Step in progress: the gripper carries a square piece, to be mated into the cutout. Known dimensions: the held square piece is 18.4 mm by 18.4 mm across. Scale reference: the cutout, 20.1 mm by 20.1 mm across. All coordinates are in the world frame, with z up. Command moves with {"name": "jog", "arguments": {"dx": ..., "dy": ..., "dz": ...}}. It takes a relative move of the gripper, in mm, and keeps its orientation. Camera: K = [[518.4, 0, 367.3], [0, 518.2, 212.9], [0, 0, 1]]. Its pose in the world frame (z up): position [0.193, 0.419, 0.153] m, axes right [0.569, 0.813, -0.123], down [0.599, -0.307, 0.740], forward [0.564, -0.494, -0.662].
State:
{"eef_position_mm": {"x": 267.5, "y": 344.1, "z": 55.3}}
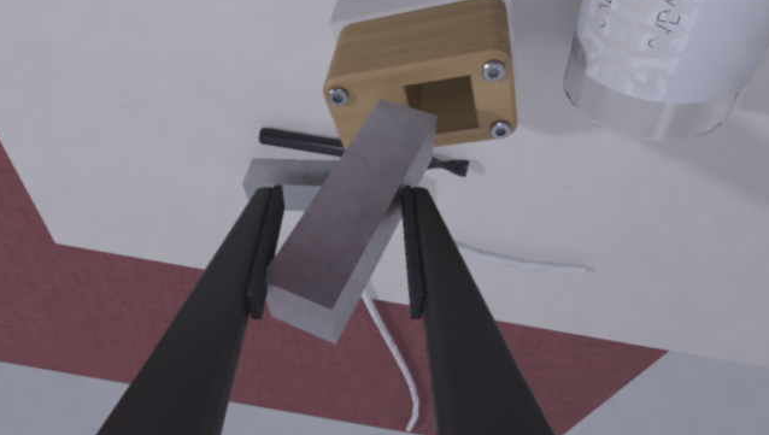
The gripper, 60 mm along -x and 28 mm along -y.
{"name": "jog", "arguments": {"dx": -60.0, "dy": -28.0, "dz": 0.0}}
